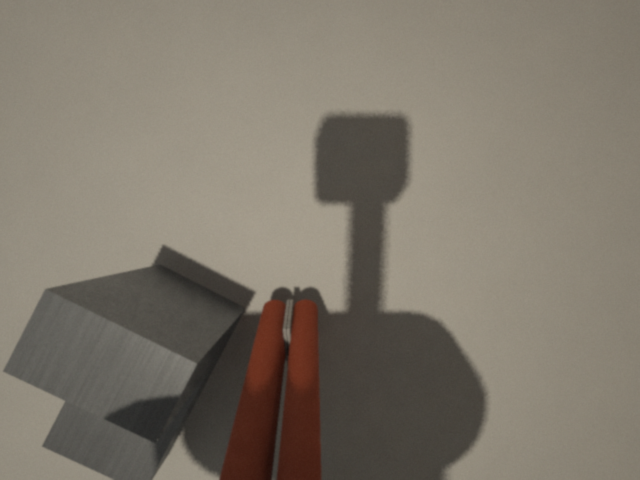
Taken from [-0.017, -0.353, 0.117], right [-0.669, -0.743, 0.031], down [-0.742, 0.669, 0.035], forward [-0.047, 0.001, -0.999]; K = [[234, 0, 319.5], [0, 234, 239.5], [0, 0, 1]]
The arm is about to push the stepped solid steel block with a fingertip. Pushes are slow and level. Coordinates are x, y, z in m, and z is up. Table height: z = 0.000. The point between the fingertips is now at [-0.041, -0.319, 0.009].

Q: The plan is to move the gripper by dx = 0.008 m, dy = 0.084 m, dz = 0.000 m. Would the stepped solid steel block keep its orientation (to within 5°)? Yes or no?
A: No

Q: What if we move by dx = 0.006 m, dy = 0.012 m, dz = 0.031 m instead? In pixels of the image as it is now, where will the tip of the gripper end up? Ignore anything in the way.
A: [242, 364]
